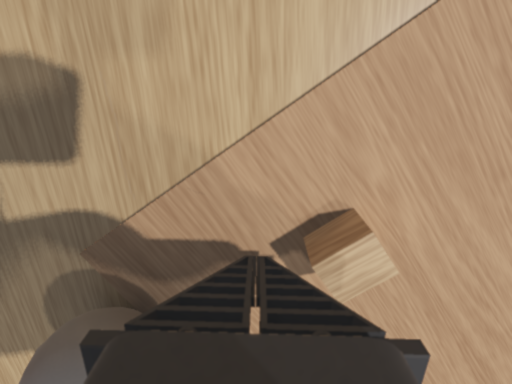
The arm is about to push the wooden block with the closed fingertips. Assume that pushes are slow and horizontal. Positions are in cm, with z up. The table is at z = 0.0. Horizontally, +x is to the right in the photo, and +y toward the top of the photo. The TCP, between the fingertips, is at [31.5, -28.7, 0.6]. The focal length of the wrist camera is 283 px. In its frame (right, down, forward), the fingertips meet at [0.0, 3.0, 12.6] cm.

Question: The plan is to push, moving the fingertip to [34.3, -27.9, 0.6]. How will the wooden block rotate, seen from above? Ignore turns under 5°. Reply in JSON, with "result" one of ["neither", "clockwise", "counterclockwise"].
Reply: {"result": "clockwise"}

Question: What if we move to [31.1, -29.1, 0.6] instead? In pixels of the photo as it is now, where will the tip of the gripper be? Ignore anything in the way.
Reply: [247, 267]
